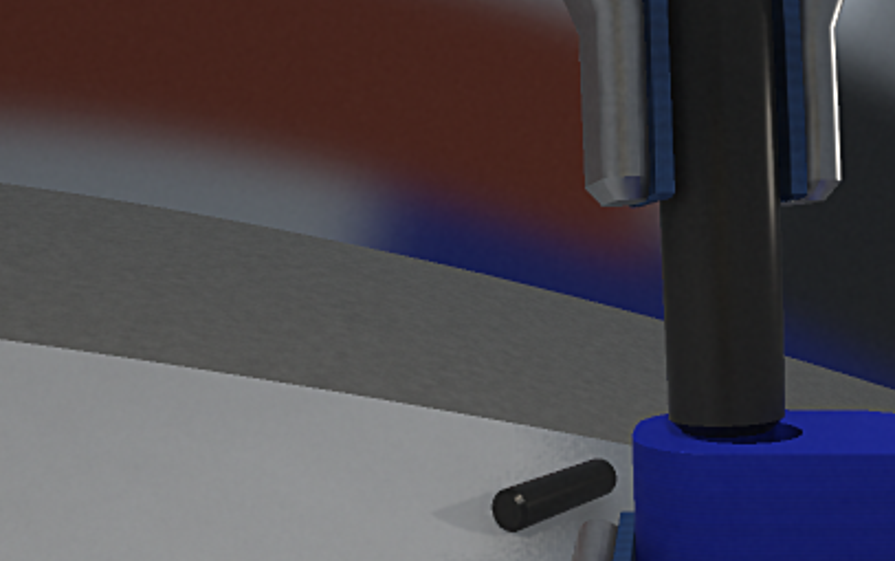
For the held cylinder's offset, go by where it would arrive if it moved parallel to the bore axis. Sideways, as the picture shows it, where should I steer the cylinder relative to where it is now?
Further right
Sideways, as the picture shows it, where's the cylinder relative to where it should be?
Too far left
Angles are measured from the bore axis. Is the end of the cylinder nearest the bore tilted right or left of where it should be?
right
